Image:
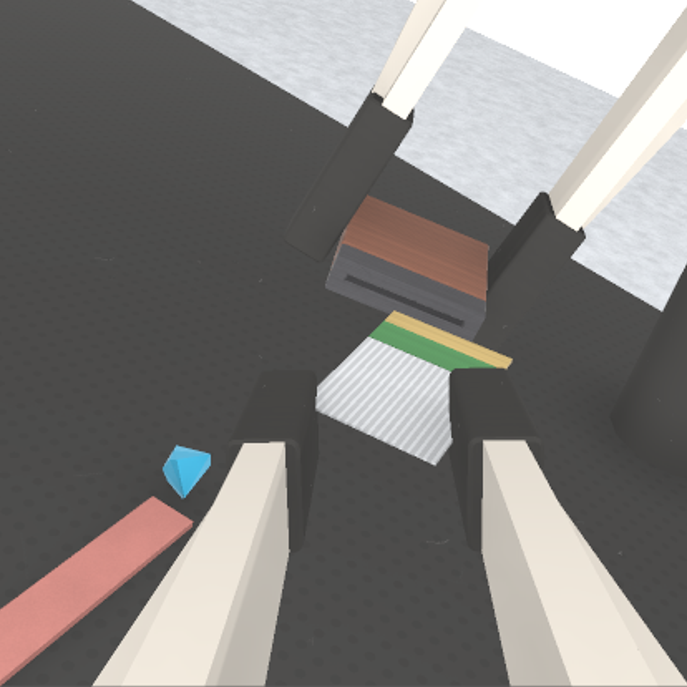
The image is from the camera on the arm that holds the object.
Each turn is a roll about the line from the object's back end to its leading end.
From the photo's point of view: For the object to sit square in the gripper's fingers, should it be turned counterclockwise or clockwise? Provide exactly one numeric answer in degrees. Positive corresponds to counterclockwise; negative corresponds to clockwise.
+11

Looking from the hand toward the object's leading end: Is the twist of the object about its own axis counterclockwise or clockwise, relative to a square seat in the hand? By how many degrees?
Clockwise, 11°

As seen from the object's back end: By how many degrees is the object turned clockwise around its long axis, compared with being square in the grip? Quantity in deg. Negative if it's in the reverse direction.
+11
